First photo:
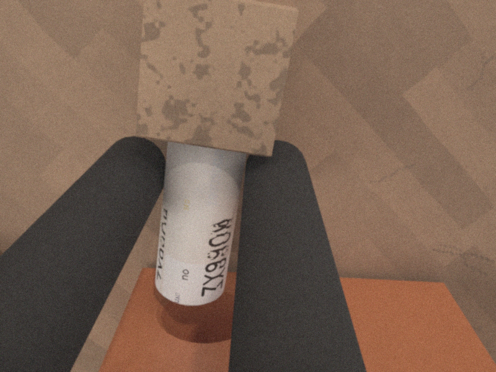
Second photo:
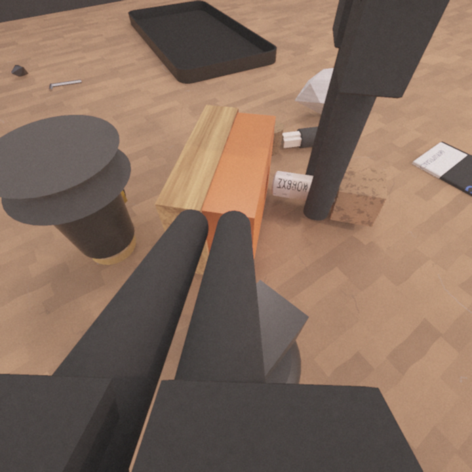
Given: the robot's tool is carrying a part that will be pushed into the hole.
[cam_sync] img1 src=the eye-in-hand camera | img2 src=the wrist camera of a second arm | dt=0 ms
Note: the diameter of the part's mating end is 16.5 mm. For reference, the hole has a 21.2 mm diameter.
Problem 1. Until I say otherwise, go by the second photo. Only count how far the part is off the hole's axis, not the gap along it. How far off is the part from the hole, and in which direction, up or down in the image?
1 mm up

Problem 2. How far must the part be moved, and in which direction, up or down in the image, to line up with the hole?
1 mm down

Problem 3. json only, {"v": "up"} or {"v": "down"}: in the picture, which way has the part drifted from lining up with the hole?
{"v": "up"}

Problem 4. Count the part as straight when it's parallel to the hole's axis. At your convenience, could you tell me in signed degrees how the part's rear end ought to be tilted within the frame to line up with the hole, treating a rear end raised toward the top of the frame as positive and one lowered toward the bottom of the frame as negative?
+2°

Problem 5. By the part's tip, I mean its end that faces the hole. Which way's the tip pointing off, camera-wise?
Away from the camera.

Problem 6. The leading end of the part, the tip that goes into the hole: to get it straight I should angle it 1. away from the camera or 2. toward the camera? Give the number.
2

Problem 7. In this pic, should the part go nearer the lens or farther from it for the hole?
Nearer

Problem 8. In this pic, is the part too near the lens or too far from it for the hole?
Too far
